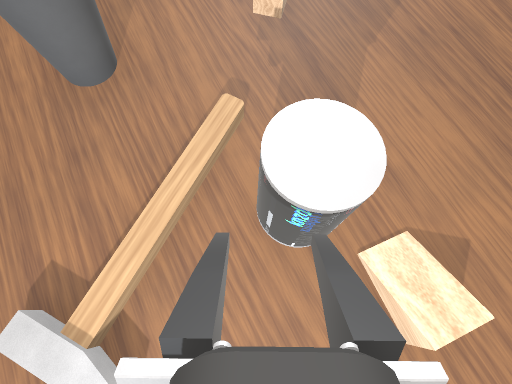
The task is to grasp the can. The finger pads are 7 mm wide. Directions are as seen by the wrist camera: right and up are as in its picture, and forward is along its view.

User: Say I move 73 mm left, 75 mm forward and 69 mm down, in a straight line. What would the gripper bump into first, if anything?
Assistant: Nothing
